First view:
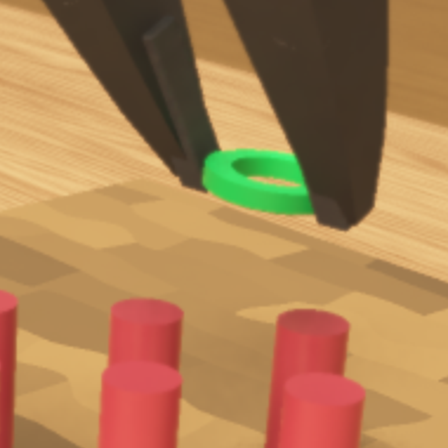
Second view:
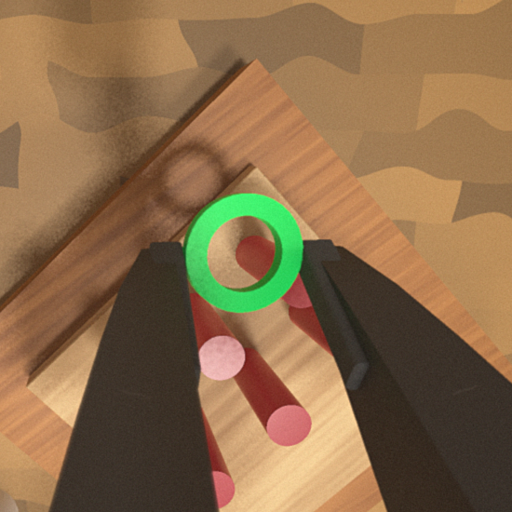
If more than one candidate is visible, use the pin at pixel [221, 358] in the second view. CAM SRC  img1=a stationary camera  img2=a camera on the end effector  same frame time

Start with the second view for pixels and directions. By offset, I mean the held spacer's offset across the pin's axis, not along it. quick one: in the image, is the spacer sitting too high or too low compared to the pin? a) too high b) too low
a

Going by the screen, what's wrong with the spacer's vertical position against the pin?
It's high

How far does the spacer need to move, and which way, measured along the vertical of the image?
31.9 mm toward the bottom

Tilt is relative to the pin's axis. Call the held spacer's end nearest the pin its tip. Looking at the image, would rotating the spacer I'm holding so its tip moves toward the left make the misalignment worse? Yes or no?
Yes

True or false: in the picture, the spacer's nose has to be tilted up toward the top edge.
True
